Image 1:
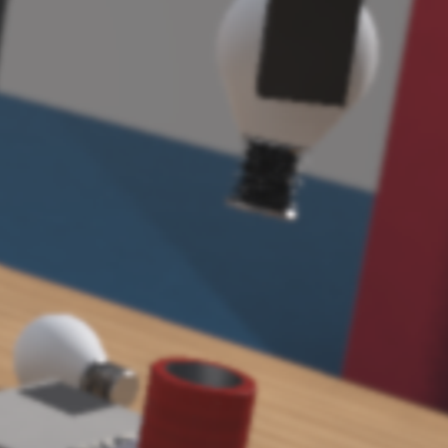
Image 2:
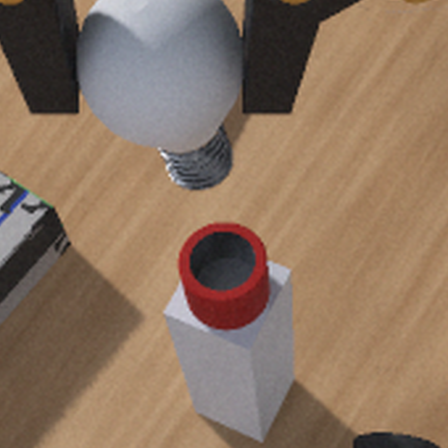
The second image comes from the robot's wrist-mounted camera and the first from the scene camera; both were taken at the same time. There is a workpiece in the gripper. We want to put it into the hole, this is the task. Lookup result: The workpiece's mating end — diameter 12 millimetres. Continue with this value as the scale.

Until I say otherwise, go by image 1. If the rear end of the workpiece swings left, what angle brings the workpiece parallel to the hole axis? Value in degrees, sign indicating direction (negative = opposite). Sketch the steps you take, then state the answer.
Bottom at (259, 211)
10 mm back along its center line: (273, 152)
If it were straight, that would be at (270, 152)
The difference has a component of 3.0 px right
At about 6.19 px/mm, that's 3.0 / 6.19 = 0.5 mm
Its rear end leans asin(0.5 / 10) = 3° that way, so its bottom points left
Answer: 3
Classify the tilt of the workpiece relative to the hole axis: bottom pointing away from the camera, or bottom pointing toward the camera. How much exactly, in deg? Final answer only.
Toward, 9°
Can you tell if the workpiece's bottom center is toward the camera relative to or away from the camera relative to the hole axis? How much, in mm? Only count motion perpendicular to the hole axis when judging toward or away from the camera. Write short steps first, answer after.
Image 1: bottom at (259, 211), hole at (204, 374)
Image 2: bottom at (202, 164), hole at (222, 260)
Let g be the gap along the axis, d the offset away from image 1's camera, and s the offset to the right in image 1
s ≈ 4.3 mm
In image 1 it looks 28.2 mm out along the axis: 0.96 g + 0.28 d = 28.2
In image 2 it looks -0.7 mm across the axis (right is positive): -0.97 d + 0.25 s = -0.7
Solving: g = 28.8 mm, d = 1.8 mm
Answer: Away, 1.8 mm
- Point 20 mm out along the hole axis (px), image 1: (224, 260)
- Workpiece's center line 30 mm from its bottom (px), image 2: (155, 49)
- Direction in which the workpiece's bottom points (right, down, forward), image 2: [0.24, 0.43, 0.87]
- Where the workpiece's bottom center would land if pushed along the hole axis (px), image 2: (215, 241)
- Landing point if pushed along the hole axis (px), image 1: (230, 376)
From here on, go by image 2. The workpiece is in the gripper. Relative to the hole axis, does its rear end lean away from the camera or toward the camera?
Away
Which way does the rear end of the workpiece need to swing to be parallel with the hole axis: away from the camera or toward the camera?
Toward
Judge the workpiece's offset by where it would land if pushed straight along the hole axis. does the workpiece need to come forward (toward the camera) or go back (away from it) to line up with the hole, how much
forward, 4.6 mm
